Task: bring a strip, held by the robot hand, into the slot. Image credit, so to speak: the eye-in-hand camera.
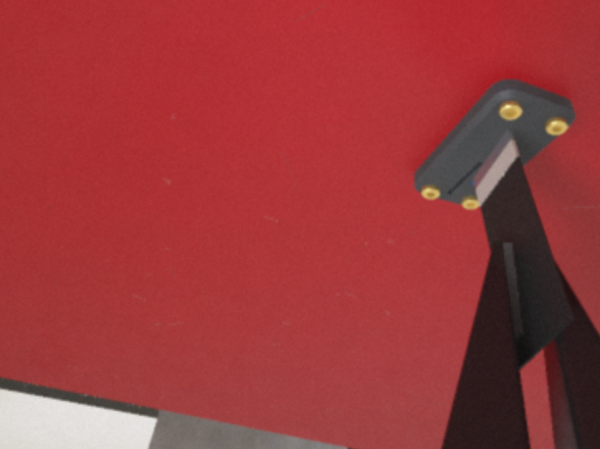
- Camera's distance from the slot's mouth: 15.9 cm
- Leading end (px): [491, 155]

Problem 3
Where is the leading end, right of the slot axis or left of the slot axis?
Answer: Right

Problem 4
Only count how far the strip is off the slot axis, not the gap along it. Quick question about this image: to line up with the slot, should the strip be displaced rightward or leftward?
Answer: It should be displaced leftward.

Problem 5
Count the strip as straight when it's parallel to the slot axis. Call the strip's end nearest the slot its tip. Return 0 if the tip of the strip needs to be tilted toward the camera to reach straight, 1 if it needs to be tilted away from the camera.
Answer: 0
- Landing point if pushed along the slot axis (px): [490, 141]
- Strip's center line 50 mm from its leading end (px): [542, 338]

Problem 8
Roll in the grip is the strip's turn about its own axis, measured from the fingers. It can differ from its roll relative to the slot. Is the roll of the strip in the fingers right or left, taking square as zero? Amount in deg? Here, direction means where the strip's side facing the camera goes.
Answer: Right, 25°
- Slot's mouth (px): [464, 179]

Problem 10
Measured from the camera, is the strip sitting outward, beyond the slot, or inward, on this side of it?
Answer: Inward
